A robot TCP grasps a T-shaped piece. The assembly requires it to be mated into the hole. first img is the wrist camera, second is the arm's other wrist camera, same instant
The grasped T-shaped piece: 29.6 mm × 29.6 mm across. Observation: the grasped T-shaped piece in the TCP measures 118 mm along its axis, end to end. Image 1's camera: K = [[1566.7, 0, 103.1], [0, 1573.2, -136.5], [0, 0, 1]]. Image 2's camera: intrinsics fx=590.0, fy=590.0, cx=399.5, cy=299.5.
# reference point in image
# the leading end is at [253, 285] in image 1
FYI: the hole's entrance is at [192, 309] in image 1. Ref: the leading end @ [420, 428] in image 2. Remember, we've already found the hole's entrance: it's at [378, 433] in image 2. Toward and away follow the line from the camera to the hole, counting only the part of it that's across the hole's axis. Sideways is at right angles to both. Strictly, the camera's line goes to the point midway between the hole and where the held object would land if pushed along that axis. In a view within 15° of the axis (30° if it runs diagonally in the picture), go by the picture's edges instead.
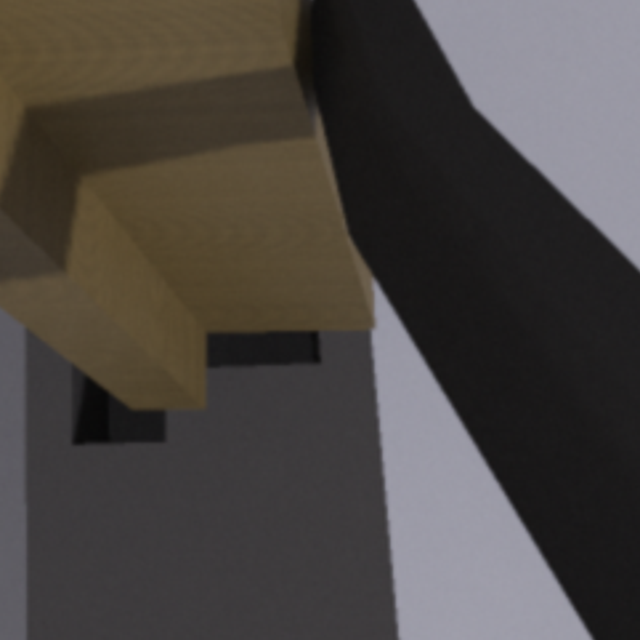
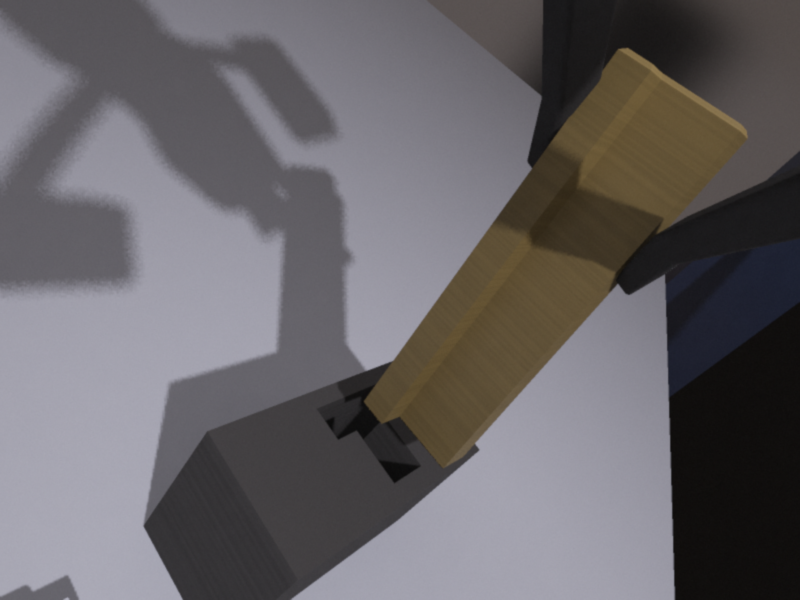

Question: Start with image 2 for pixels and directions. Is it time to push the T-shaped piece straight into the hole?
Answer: Not yet. Tilt the T-shaped piece's rear end 5 degrees right and 4 degrees to the near side, pivoting on its leading end. Roll it 2 degrees counterclockwise, as seen from its rear end. Move the T-shaped piece 8.3 mm left and 1.4 mm to the far side. Then guide it straight in.
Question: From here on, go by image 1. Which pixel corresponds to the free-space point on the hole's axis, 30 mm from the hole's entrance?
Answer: [178, 269]
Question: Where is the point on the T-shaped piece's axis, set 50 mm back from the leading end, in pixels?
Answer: [186, 171]
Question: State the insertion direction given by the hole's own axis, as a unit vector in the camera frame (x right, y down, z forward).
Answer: [0.11, 0.41, 0.90]
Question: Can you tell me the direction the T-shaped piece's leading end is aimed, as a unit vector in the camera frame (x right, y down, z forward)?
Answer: [0.21, 0.45, 0.87]
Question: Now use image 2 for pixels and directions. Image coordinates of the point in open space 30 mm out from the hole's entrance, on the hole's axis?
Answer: [429, 381]
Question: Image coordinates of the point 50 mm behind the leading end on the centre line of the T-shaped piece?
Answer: [513, 313]
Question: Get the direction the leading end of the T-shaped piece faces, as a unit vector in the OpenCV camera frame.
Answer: [-0.50, 0.74, 0.45]
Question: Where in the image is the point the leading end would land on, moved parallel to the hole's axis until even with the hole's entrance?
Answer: [394, 453]
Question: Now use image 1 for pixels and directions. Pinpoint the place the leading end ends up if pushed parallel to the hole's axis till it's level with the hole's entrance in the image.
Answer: [255, 305]
